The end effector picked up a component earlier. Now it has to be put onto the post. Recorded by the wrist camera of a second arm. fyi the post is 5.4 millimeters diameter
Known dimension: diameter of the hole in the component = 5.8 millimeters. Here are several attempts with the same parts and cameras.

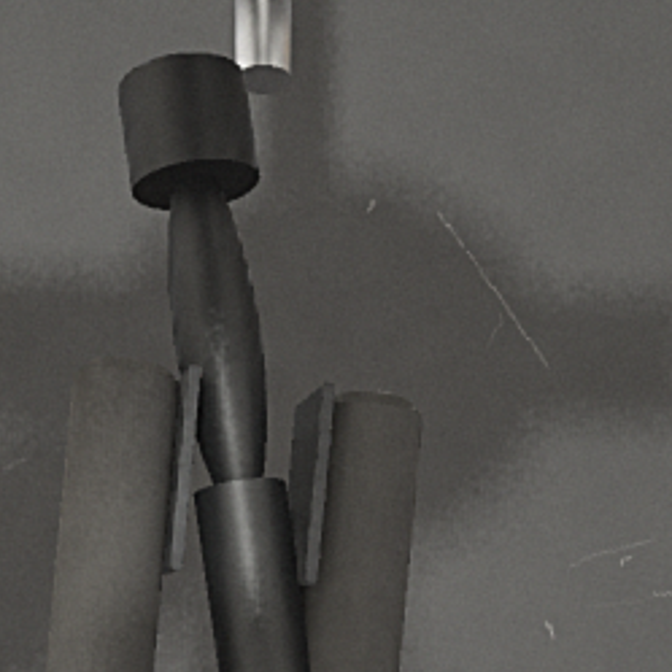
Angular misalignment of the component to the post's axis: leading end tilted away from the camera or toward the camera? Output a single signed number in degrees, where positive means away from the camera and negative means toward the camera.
-3

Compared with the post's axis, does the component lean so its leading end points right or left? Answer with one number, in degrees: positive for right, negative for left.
-8

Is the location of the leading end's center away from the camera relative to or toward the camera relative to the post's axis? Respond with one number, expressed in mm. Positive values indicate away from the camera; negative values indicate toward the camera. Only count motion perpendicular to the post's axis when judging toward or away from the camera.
-2.1
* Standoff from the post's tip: 1.5 mm

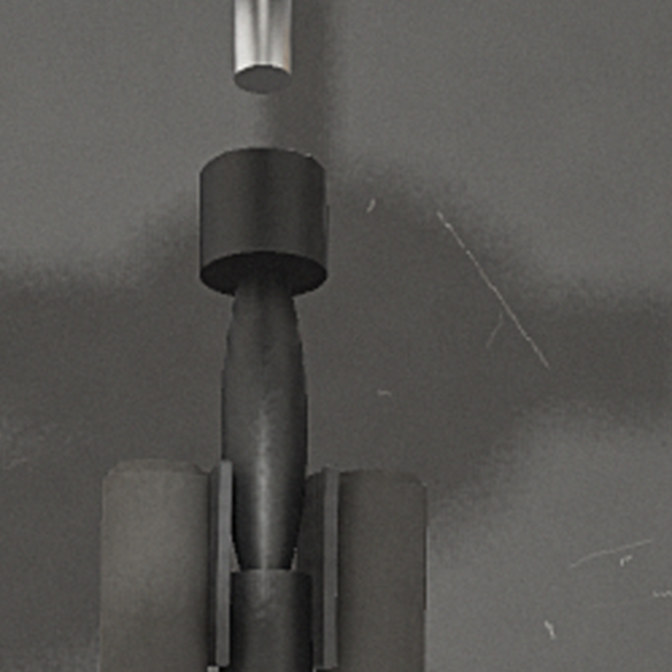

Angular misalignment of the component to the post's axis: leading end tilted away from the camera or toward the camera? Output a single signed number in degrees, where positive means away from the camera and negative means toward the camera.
0

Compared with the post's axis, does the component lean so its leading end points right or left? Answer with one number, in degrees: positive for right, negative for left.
0

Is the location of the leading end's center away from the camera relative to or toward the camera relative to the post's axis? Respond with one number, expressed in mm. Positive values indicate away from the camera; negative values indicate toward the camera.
0.0
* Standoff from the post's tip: 9.2 mm

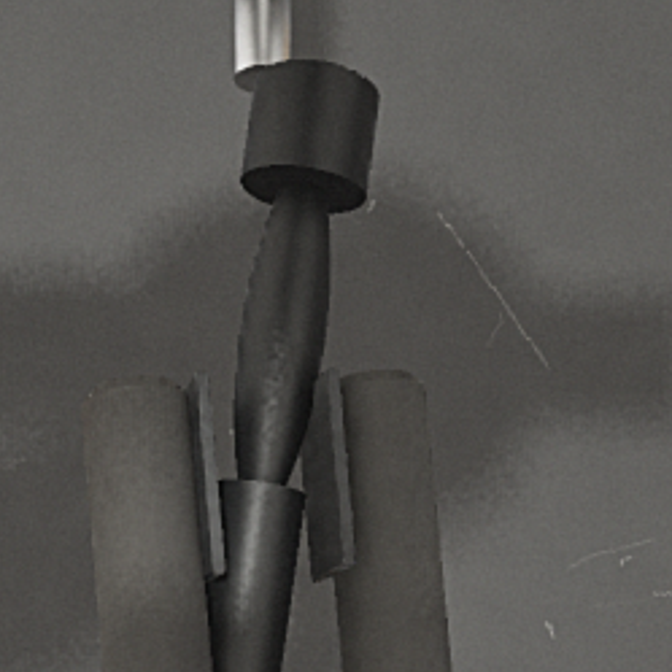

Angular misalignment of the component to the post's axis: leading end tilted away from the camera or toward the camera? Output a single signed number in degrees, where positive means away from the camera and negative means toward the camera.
-4

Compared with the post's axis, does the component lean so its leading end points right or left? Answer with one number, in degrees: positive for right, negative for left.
8

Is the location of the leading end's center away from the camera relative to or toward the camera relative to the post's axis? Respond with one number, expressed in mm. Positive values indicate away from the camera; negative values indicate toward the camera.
-0.4
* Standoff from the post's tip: 1.1 mm

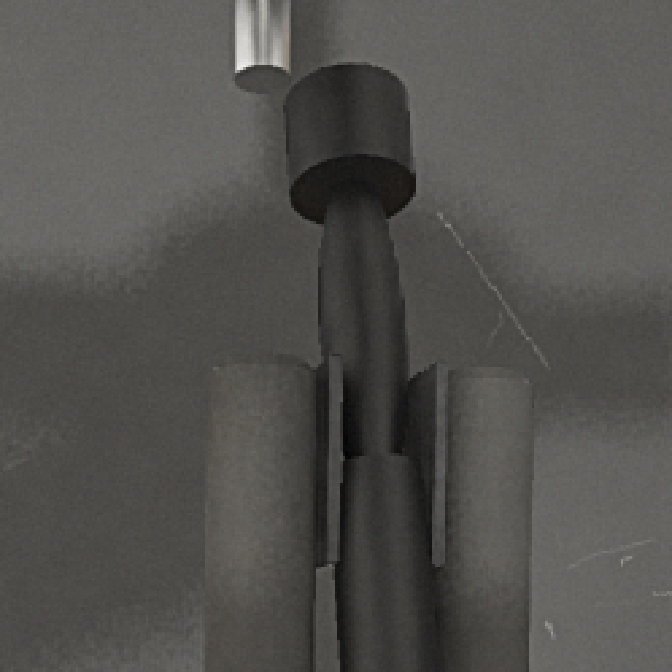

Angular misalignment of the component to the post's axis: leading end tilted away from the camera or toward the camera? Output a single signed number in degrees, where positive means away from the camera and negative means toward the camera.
9

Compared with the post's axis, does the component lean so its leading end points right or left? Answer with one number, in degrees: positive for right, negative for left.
-3

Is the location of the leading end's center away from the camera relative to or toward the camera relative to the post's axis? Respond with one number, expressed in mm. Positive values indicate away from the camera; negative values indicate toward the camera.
2.4
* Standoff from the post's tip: 1.1 mm

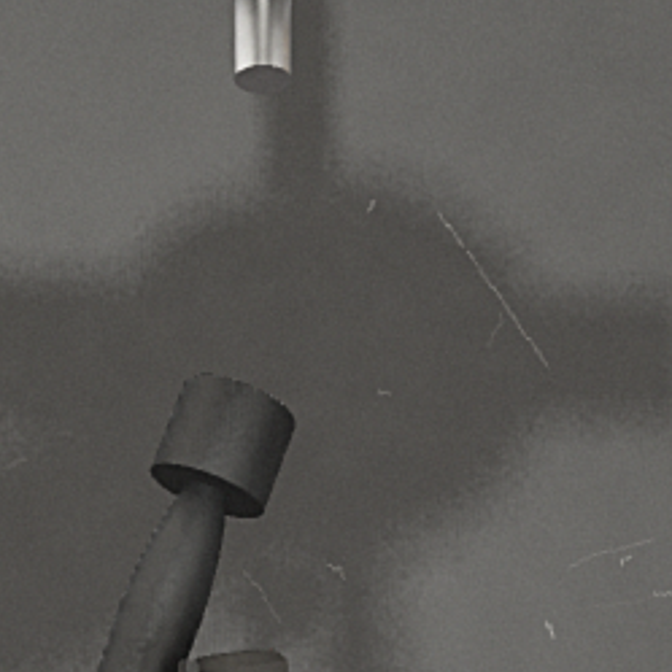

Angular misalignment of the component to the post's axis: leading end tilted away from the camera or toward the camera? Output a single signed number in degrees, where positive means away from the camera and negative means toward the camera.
6

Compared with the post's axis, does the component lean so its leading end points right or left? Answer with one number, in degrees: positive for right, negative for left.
20

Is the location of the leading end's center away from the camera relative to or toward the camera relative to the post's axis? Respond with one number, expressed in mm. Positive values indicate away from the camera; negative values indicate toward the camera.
10.4
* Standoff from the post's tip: 27.7 mm
